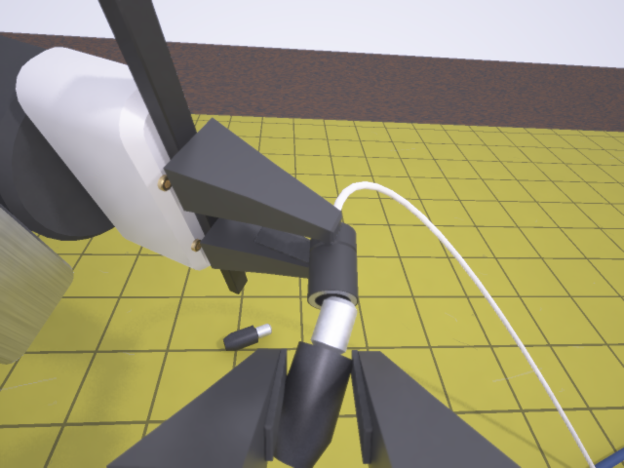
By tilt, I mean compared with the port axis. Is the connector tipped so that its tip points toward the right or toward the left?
Its tip points toward the right.
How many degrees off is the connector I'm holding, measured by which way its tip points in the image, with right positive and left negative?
17°
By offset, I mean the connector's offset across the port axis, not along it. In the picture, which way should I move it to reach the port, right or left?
left
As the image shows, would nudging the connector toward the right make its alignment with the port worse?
Yes
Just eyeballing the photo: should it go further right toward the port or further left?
It should go further left.
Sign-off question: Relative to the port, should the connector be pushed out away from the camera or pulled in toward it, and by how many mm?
Out away from the camera, 3 mm
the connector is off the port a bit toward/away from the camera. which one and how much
toward, 3 mm
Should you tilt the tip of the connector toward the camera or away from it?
away
